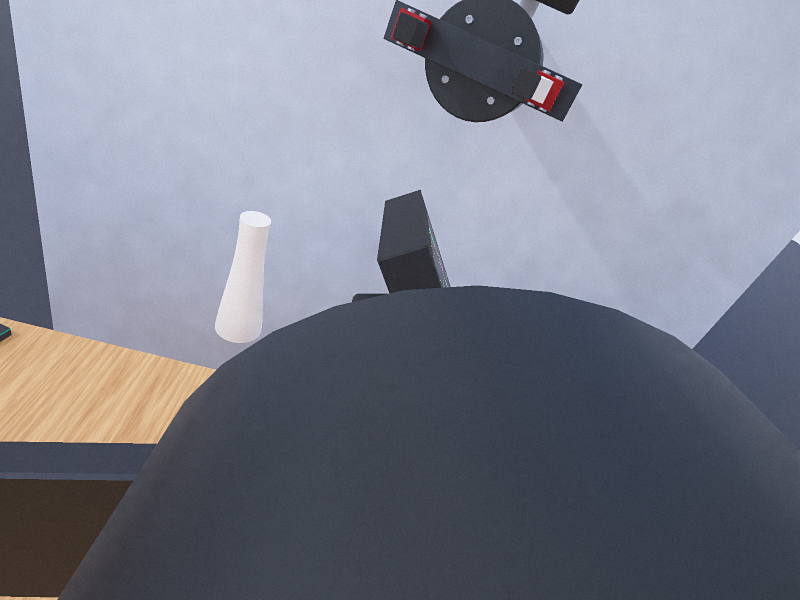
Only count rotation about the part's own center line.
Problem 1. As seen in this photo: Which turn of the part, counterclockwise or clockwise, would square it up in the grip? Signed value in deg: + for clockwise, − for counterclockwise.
+18.5
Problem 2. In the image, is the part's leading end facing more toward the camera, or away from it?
away
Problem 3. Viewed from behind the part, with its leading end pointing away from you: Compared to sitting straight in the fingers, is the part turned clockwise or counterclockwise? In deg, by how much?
counterclockwise, 18.5°
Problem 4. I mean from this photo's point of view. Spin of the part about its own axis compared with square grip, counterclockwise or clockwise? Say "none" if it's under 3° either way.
counterclockwise
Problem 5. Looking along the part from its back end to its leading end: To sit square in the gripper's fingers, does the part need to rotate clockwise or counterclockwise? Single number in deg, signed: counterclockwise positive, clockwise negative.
-18.5
